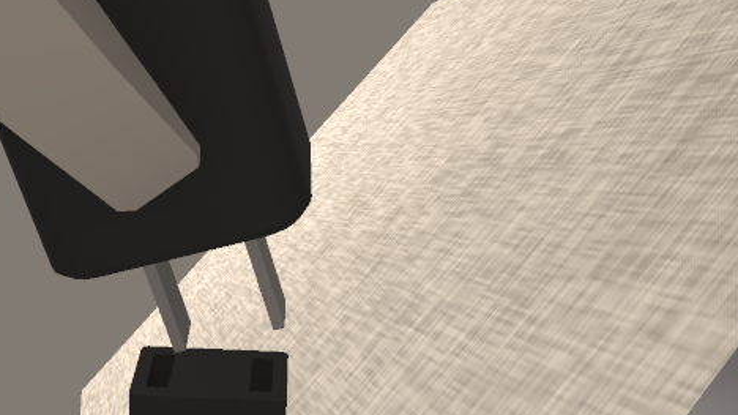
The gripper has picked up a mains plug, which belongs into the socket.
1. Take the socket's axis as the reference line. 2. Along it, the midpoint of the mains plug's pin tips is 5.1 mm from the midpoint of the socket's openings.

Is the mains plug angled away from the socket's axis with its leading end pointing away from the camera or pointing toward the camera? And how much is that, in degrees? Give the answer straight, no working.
1° away
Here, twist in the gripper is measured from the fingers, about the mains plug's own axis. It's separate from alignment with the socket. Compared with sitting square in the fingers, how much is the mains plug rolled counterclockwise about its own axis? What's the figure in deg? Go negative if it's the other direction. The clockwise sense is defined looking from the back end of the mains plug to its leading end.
-1
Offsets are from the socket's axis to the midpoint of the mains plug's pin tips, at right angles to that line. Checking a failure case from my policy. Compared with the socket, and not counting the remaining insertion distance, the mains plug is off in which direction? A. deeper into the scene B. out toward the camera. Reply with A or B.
A
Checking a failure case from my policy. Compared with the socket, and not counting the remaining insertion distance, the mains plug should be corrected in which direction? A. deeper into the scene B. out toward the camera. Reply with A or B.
B
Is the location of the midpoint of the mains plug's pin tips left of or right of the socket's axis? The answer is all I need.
Right
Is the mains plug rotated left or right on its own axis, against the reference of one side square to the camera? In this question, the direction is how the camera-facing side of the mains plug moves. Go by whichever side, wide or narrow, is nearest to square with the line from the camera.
Left
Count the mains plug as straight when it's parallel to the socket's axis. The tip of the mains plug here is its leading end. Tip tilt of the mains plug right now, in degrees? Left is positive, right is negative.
-18°
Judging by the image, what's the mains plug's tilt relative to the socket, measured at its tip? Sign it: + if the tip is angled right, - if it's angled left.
18°
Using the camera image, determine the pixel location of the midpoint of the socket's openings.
[211, 372]
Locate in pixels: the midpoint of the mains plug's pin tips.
[231, 328]
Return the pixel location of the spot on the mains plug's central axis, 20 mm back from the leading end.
[183, 188]
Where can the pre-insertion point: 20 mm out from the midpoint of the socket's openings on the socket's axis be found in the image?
[213, 226]
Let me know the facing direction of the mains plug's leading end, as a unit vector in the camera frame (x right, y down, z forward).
[0.27, 0.90, 0.33]
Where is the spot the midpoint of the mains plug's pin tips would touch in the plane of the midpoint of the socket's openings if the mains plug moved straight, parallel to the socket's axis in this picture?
[231, 363]
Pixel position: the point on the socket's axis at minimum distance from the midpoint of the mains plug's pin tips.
[211, 336]
